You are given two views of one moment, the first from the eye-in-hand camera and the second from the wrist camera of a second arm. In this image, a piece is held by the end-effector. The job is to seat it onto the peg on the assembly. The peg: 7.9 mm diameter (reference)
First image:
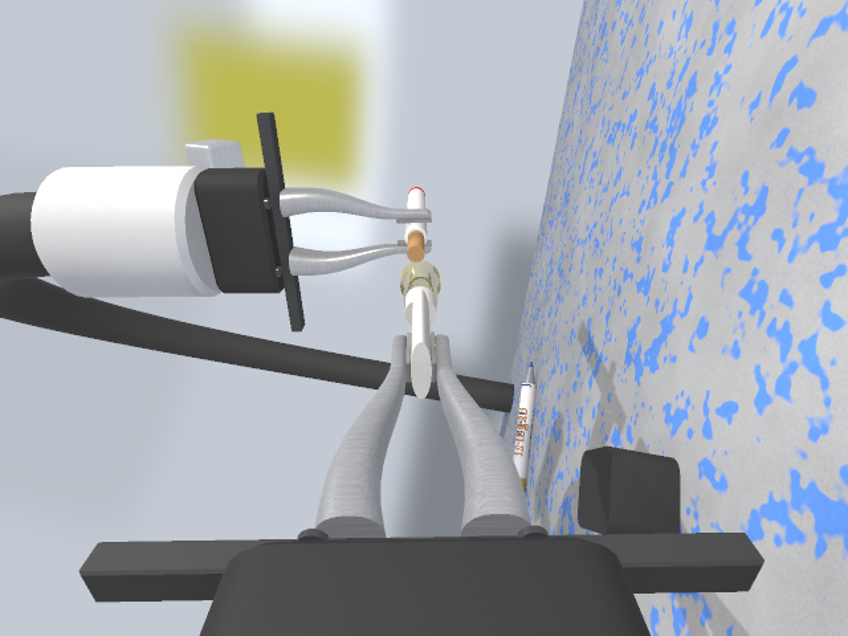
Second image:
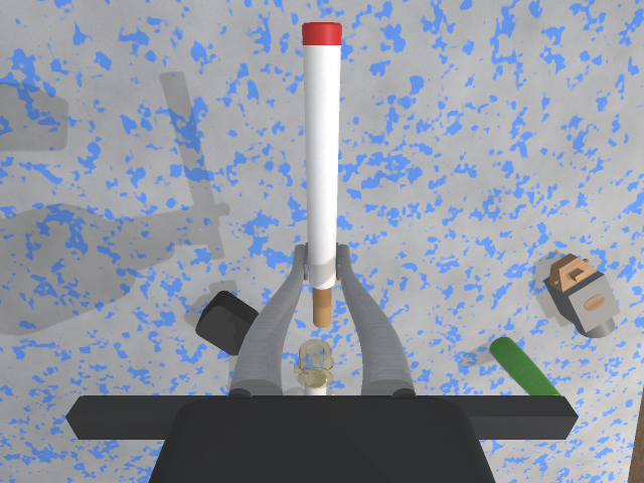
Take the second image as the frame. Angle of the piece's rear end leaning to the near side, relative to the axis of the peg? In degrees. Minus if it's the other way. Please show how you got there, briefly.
Leading end at (315, 350)
30 mm back along its center line: (315, 391)
If it were straight, that would be at (315, 391)
The difference has a component of 0.1 px to the near side
At about 1.7 px/mm, that's 0.1 / 1.7 = 0.1 mm
Its rear end leans asin(0.1 / 30) = 0° that way
Final answer: 0
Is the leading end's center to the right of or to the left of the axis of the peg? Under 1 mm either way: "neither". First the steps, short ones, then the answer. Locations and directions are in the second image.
Leading end at (315, 350), peg at (322, 321)
Gap along the axis ≈ 20.0 mm
Pushed straight on, it lands at (314, 318)
Its miss has a component of 7.1 px left
Scale that way ≈ 2.26 px/mm
Offset = 7.1 / 2.26 = 3.1 mm
Final answer: Left
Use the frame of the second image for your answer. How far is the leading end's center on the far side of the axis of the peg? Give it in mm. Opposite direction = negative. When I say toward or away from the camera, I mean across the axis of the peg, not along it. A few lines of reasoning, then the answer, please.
The second image: leading end at (315, 350), peg at (322, 321)
The first image: leading end at (420, 278), peg at (415, 254)
Let g be the gap along the axis, d the offset away from the second image's camera, and s the offset to the right in the second image
s ≈ -3.1 mm
In the second image it looks 13.3 mm out along the axis: 0.73 g - 0.68 d - 0.01 s = 13.3
In the first image it looks 1.9 mm across the axis (right is positive): 1.0 d - 0.01 s = 1.9
Solving: g = 19.9 mm, d = 1.9 mm
Final answer: +1.9
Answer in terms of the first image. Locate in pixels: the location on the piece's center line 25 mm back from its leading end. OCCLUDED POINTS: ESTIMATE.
(420, 306)
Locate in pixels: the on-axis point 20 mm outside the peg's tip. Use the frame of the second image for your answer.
(322, 353)
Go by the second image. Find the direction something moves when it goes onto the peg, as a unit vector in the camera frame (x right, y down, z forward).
[0.00, -0.86, -0.50]
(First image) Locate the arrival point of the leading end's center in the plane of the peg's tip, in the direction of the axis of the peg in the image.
(420, 260)
